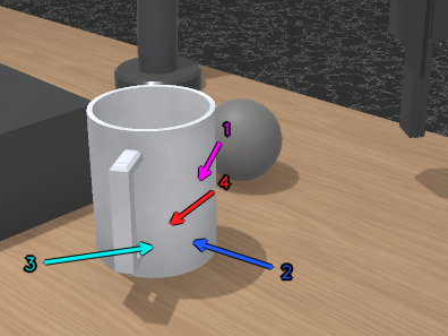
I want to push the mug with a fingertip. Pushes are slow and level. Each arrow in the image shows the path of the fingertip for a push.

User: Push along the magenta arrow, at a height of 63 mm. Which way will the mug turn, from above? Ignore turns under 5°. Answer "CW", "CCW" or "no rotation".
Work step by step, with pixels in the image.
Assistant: The push goes from (219, 143) to (200, 177).
In the image, it goes mostly down.
The center of mass is at (151, 191). Projected to the push's height, it's at (150, 166).
The push's line passes right of the center of mass.
Pushing down, right of the center of mass, turns it clockwise.
Answer: CW
